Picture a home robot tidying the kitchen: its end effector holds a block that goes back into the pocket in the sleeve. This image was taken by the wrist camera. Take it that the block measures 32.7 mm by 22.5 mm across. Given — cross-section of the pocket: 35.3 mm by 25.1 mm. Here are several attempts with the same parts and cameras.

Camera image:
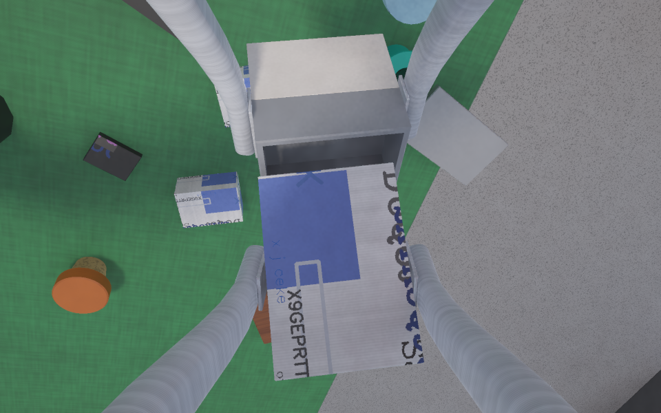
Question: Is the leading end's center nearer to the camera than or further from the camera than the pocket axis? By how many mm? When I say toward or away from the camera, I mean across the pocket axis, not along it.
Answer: nearer, 0.5 mm

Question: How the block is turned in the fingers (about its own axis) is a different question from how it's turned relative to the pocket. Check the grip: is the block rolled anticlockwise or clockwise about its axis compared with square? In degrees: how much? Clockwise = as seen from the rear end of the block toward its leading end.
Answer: clockwise, 1.5°

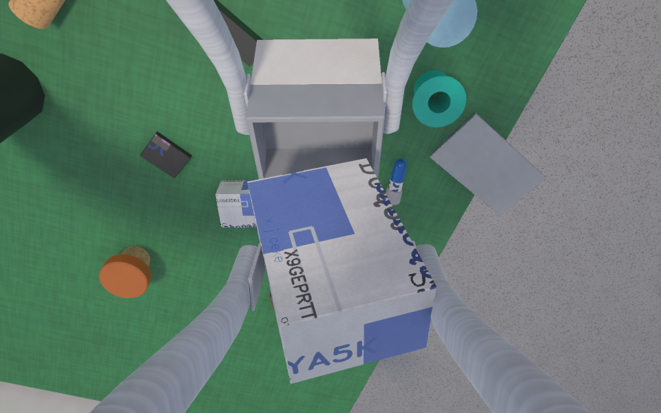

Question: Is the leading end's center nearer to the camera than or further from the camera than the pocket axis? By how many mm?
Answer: further, 1.9 mm

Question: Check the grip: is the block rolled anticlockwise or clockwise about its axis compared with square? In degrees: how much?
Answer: anticlockwise, 1.7°

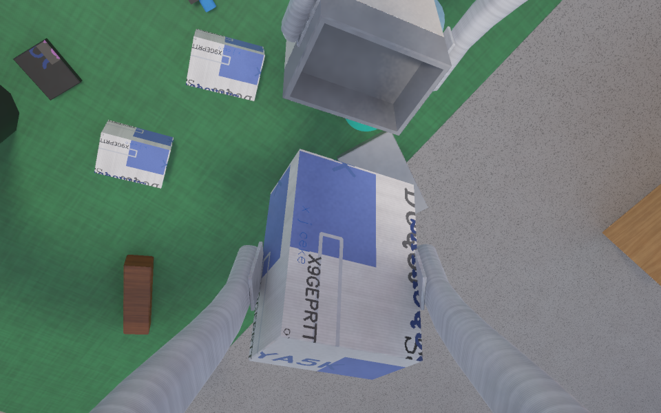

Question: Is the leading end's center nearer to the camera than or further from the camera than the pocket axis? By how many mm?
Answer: further, 15.5 mm

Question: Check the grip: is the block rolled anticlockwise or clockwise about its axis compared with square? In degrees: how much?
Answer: clockwise, 25.3°

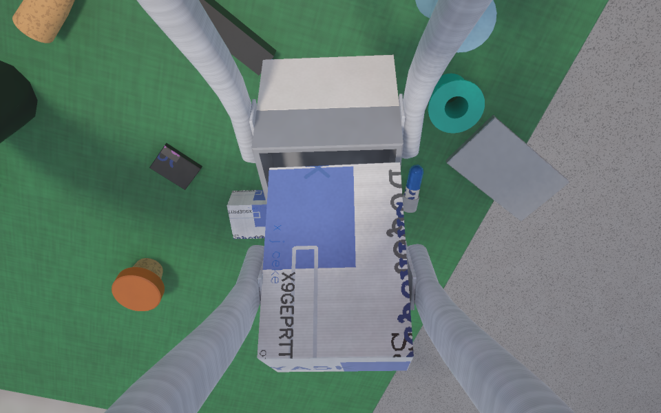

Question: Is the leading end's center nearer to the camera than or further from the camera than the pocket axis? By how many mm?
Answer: nearer, 1.8 mm

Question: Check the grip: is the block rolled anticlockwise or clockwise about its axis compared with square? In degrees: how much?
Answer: anticlockwise, 4.0°

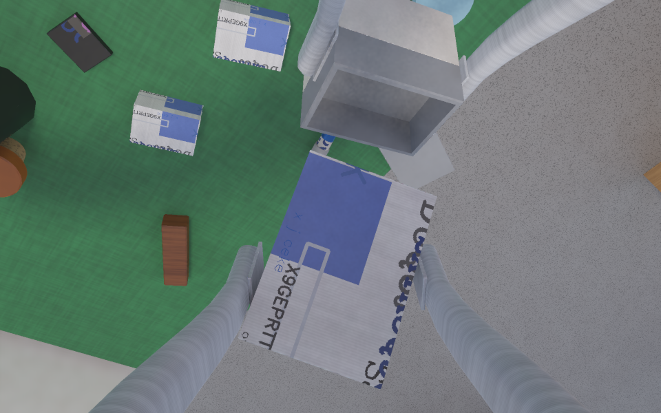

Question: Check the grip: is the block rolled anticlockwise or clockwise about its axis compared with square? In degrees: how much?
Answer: clockwise, 7.8°

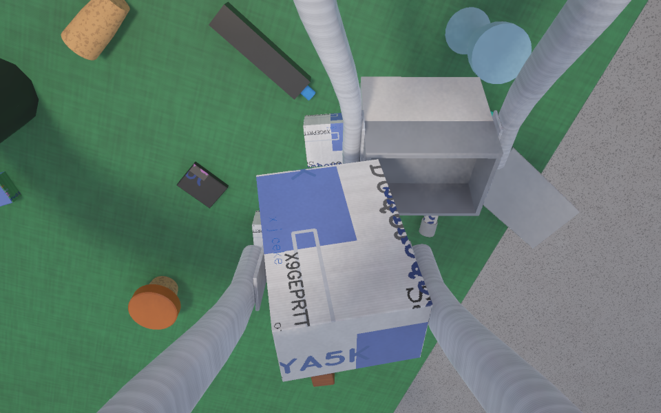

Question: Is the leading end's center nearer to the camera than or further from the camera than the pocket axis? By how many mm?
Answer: nearer, 9.5 mm

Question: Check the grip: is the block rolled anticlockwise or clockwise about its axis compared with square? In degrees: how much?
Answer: anticlockwise, 0.5°

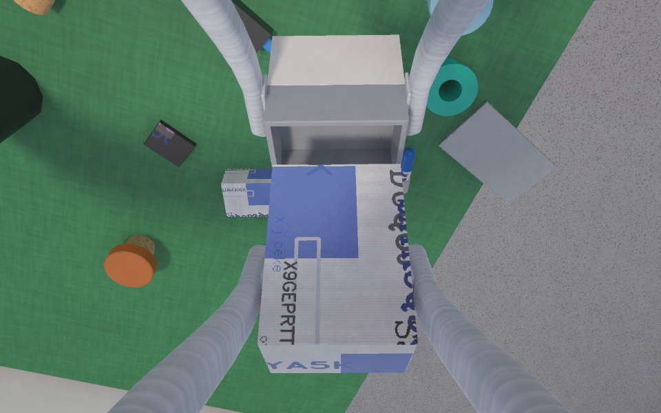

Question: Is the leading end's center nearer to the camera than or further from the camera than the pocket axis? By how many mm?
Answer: 0.0 mm

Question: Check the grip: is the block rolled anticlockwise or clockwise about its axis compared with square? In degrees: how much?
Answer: 0.0°

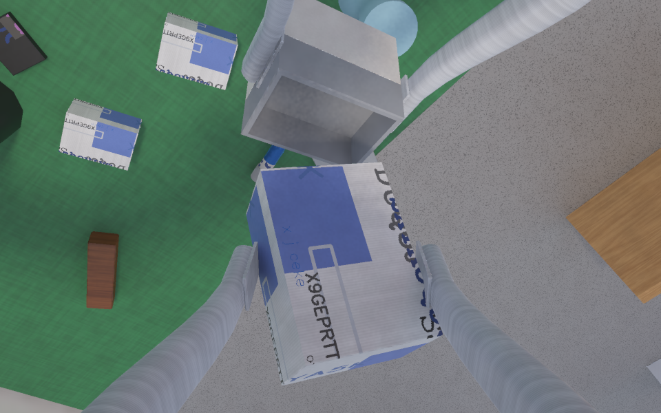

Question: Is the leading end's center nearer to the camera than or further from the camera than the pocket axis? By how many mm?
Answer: further, 2.4 mm

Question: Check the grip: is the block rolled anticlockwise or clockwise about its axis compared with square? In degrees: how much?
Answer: clockwise, 18.6°
